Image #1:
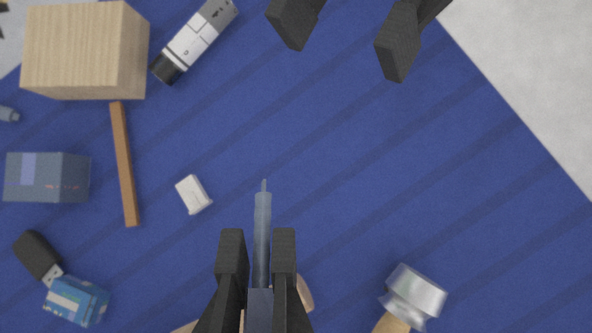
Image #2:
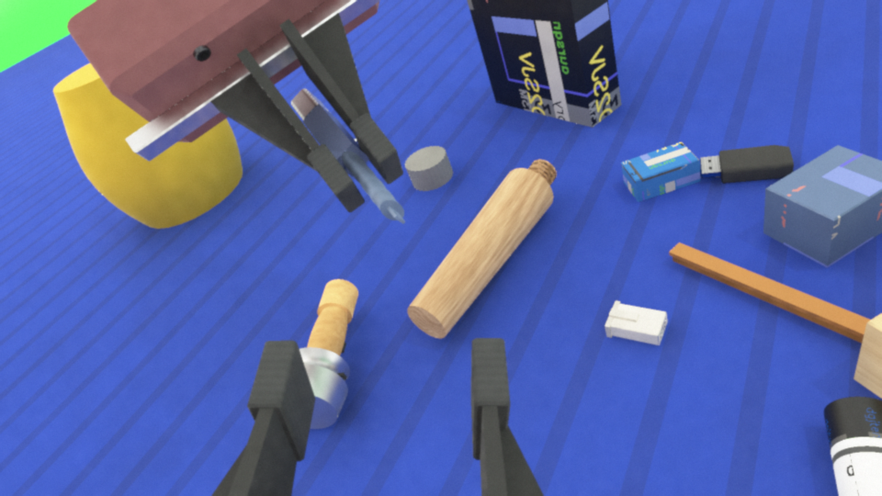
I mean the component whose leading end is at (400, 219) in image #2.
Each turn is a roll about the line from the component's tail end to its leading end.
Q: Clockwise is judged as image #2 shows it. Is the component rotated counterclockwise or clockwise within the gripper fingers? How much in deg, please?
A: 14° counterclockwise

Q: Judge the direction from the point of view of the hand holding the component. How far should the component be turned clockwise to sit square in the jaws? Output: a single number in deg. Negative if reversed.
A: -14

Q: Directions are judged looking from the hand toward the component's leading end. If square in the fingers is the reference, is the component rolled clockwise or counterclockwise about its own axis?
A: clockwise
